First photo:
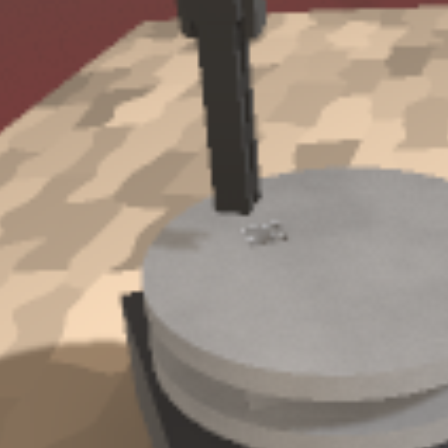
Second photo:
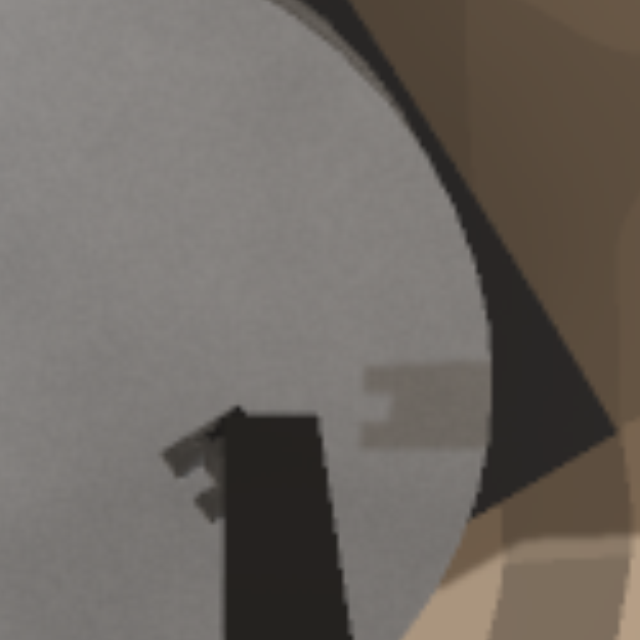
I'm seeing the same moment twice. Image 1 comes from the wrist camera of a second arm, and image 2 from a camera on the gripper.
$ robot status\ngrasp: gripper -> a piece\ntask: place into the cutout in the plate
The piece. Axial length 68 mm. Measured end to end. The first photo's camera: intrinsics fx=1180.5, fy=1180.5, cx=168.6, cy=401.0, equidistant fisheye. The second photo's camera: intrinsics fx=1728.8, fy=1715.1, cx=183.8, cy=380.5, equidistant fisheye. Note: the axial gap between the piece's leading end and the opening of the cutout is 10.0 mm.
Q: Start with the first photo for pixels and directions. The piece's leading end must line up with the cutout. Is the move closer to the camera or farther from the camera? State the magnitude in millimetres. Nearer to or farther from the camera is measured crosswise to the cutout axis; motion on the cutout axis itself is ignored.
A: Farther, 4 mm
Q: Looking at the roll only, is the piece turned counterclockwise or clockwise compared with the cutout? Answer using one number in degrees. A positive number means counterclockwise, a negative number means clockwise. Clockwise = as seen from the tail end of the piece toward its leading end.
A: -34
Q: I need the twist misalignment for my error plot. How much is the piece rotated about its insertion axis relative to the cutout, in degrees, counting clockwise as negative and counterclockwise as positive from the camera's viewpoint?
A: -34°
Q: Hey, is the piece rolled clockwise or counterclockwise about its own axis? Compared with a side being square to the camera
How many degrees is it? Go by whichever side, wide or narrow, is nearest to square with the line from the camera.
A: Unclear from this view: somewhere between 49° clockwise and 4° counterclockwise. A closer look or another angle would help.
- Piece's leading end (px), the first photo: (238, 206)
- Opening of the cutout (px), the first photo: (264, 234)
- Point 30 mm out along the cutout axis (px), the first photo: (254, 119)
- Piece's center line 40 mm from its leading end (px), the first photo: (223, 44)
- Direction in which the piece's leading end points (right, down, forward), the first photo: [0.11, 0.80, 0.59]
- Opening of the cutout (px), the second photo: (225, 465)
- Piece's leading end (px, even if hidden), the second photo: (269, 455)
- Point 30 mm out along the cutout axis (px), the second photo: (228, 609)
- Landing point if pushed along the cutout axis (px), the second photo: (266, 415)
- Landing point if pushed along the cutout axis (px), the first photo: (241, 243)
